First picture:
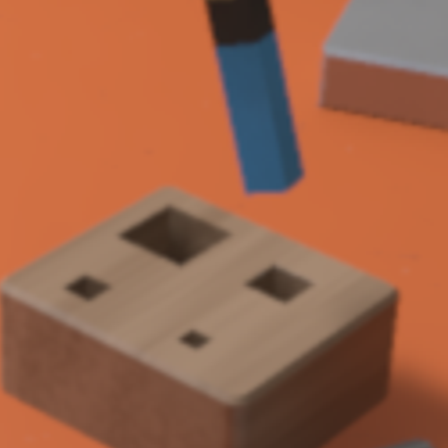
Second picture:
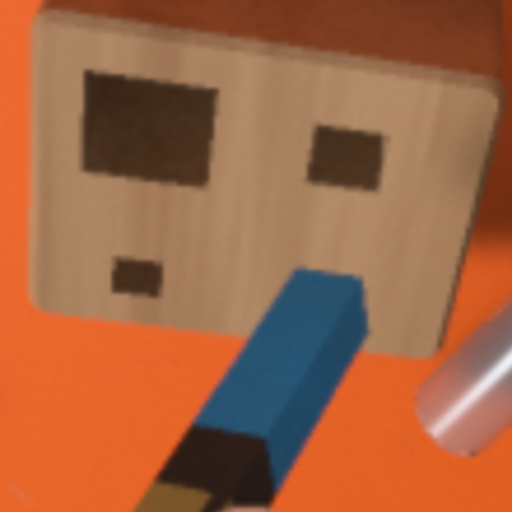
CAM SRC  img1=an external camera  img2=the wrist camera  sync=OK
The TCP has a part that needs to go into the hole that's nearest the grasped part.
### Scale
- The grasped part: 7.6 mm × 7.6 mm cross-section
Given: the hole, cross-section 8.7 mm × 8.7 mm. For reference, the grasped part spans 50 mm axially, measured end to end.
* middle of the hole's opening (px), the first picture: (280, 283)
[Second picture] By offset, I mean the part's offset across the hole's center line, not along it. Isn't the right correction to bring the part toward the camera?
Yes
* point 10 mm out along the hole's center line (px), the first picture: (284, 232)
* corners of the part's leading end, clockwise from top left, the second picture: (296, 267), (362, 277), (369, 332), (304, 322)
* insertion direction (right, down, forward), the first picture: [-0.06, 0.78, 0.62]
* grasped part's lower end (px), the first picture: (275, 185)
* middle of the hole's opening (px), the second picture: (348, 160)
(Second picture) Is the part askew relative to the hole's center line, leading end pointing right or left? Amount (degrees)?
right, 19°
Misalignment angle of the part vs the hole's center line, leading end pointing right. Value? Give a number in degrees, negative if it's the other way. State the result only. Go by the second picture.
19
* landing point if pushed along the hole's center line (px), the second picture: (343, 181)
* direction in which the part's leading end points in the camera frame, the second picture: [0.29, -0.54, 0.79]
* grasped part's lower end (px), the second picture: (333, 300)
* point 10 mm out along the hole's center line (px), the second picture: (344, 215)
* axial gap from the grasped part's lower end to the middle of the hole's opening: 20.3 mm
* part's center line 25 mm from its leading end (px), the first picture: (244, 35)
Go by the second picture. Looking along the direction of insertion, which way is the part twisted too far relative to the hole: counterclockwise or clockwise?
counterclockwise
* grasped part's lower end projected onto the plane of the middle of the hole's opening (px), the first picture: (267, 290)
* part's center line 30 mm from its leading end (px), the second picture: (208, 502)
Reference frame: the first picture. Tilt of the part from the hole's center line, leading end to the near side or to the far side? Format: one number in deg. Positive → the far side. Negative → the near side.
-11
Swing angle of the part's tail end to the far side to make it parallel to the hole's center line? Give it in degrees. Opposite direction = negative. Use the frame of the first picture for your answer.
-11
